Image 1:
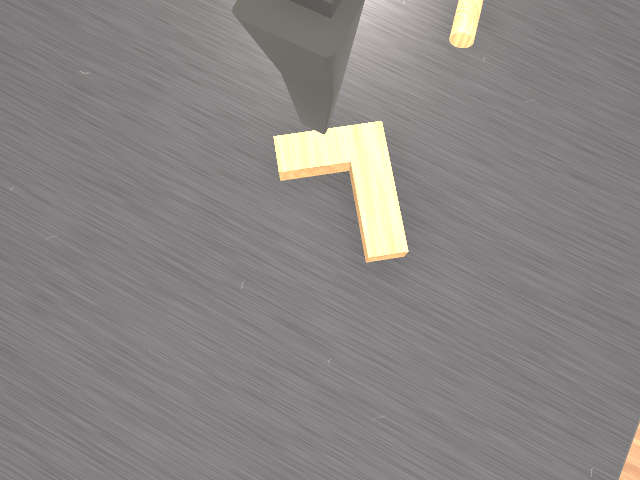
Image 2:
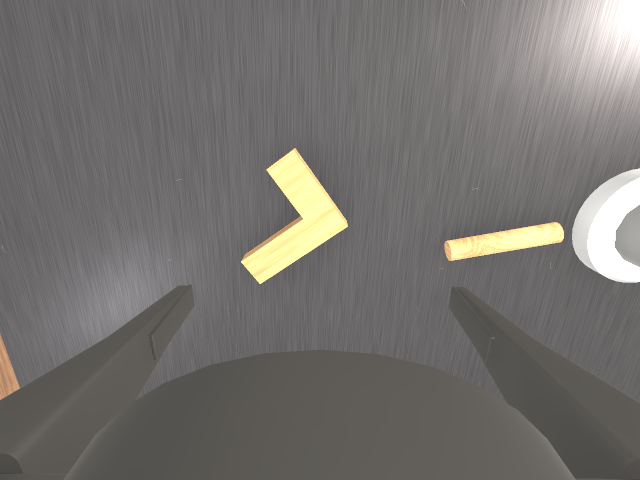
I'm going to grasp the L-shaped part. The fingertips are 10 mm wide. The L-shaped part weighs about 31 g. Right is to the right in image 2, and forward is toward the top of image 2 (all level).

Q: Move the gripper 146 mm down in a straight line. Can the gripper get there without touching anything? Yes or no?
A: No
